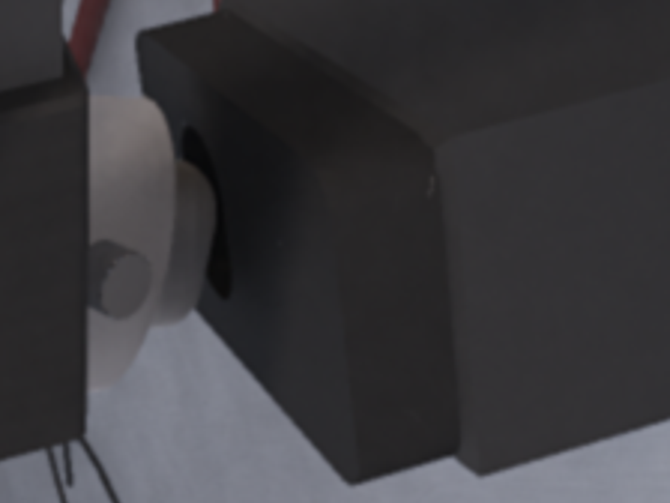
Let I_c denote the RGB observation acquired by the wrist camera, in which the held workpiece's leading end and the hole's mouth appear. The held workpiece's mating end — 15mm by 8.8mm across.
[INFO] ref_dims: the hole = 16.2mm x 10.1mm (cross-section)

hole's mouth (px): (206, 213)
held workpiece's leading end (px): (173, 244)
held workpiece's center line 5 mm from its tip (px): (133, 246)
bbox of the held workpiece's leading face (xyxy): [132, 164, 215, 322]
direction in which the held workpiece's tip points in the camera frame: [0.74, -0.04, 0.68]
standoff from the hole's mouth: 3.6 mm
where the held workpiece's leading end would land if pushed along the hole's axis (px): (211, 233)
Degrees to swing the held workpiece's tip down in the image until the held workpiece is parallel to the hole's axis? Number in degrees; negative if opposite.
-8
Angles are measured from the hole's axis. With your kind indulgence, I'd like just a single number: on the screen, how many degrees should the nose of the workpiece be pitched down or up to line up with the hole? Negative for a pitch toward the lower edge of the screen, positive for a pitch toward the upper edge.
+8°
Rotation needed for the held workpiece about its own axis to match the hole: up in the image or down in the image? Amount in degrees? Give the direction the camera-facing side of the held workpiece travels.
1° up
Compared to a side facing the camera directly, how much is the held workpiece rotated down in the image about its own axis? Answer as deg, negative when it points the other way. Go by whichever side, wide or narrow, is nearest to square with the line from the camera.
+20
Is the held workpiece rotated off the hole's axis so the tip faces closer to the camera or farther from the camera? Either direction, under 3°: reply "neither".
farther
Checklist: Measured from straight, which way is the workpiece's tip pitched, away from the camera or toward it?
The tip is pitched 33° away from the camera.
